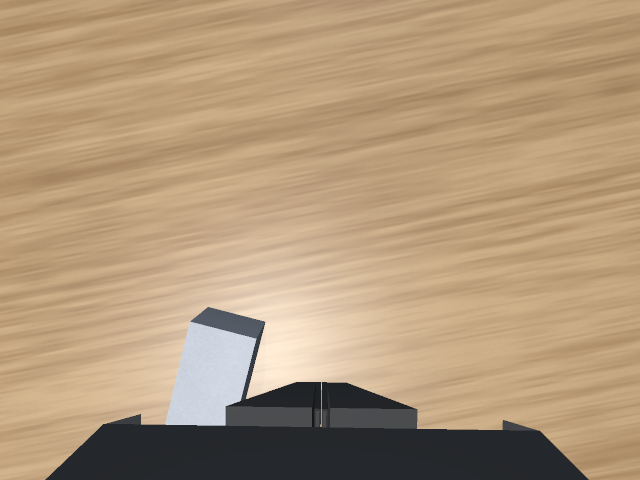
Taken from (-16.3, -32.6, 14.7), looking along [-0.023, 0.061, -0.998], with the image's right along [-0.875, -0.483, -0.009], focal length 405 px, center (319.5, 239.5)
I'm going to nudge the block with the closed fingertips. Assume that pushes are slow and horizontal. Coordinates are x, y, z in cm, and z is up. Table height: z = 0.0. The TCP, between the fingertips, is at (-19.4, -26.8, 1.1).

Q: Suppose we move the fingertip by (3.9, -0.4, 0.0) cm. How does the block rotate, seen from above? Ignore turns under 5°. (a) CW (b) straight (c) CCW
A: c

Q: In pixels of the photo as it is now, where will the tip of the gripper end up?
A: (226, 342)

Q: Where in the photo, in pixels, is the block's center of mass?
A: (216, 379)

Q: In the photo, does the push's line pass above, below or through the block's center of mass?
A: Above it
